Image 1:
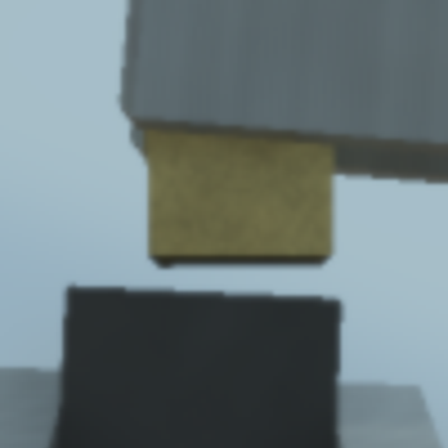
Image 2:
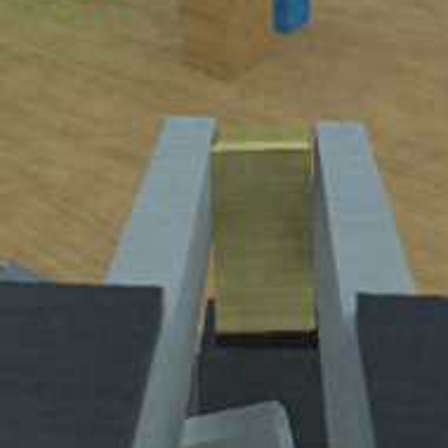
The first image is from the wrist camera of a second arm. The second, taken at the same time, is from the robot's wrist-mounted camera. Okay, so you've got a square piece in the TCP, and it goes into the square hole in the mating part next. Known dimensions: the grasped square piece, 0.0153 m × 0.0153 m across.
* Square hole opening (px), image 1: [204, 292]
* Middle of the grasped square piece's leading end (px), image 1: [239, 265]
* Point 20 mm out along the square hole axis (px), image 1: [214, 61]
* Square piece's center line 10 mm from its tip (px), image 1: [238, 149]
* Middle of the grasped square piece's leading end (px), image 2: [266, 318]
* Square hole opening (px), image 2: [270, 324]
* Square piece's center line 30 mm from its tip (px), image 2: [260, 134]
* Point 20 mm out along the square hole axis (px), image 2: [271, 207]
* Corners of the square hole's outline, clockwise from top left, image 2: [220, 302], [320, 303], [325, 349], [215, 348]
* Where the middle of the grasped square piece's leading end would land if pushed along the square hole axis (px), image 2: [266, 332]
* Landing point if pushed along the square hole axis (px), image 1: [237, 294]
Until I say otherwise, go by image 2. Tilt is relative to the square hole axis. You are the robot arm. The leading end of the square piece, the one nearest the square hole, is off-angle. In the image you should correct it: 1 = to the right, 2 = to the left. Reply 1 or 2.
2
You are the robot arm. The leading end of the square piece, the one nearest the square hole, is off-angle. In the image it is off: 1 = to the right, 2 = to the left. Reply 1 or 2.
1
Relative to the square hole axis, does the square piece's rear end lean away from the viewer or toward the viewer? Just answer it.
Away
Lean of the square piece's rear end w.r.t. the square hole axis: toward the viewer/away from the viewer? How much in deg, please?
Away, 3°
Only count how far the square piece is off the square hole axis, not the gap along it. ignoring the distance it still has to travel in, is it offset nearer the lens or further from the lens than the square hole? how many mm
nearer the lens, 2.9 mm
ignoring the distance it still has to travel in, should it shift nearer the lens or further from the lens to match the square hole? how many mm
further from the lens, 2.9 mm
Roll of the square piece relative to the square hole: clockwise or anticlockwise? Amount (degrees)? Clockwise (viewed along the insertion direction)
0°
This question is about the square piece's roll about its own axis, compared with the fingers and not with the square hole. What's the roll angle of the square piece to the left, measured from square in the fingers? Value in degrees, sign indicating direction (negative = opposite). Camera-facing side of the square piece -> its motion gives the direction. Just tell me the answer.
0
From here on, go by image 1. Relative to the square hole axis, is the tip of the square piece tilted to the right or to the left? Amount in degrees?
Right, 3°
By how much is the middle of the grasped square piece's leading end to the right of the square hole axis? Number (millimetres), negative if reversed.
+2.9
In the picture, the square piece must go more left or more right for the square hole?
More left
